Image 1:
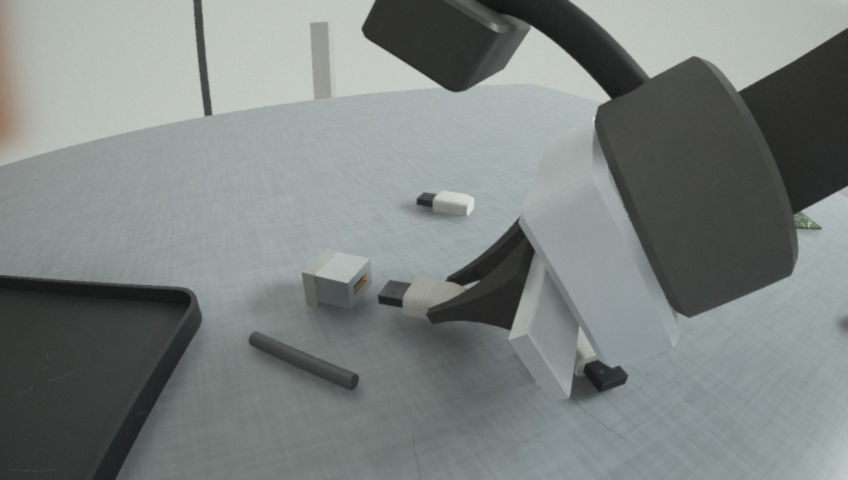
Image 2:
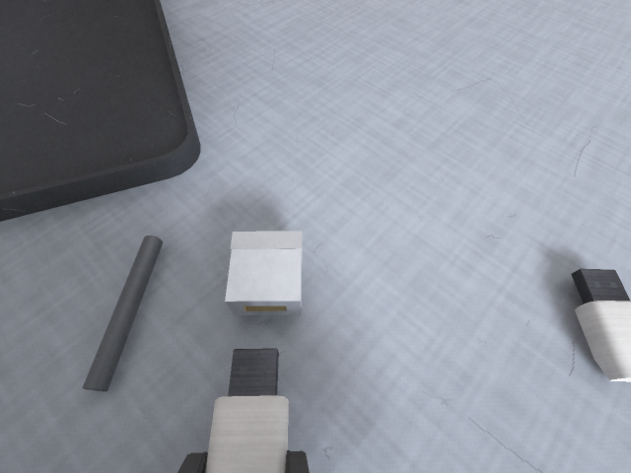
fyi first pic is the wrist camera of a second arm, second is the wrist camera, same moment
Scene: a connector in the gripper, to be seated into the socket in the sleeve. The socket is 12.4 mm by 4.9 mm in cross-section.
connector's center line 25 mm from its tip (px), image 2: (248, 460)
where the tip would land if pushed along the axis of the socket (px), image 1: (358, 285)
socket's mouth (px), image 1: (360, 283)
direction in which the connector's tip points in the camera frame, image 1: [-0.94, -0.11, 0.33]
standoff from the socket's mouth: 11.9 mm
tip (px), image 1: (383, 291)
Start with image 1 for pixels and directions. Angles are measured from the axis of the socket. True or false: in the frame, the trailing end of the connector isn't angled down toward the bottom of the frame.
True
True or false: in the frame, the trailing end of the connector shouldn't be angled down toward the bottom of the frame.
False
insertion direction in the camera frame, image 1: [-0.94, -0.16, 0.30]
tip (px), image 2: (256, 350)
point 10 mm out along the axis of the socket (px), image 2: (263, 343)
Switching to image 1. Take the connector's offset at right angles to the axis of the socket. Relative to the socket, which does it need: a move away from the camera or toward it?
away
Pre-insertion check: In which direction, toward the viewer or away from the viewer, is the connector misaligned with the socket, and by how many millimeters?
Toward the viewer, 1.4 mm
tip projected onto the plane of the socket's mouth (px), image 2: (259, 308)
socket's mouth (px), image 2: (265, 308)
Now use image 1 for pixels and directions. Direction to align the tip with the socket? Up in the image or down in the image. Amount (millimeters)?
up, 1.1 mm
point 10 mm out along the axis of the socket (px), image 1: (381, 288)
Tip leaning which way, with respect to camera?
Away from the camera.
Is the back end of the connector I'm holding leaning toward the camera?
Yes.
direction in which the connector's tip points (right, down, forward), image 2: [-0.02, -0.83, 0.55]
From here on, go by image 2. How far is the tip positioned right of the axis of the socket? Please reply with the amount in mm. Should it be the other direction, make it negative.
-1.7
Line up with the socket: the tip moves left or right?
right
